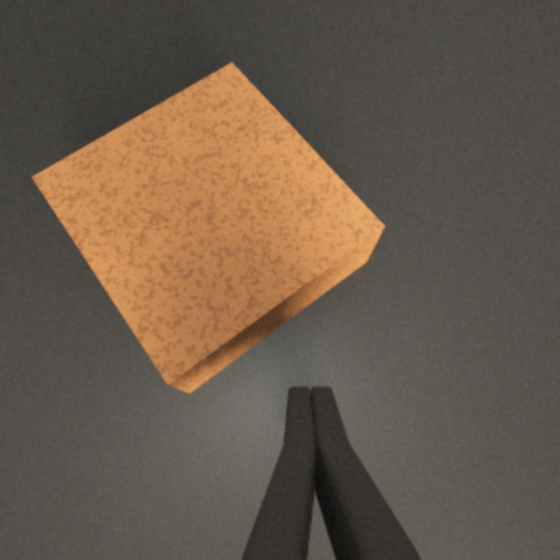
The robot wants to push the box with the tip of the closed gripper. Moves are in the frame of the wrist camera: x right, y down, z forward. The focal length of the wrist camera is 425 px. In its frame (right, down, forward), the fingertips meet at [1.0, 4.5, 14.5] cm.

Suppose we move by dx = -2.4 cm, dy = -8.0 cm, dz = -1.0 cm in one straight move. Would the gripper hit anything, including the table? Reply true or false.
true

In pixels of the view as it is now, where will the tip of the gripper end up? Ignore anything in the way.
[235, 171]

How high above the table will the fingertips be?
4.6 cm
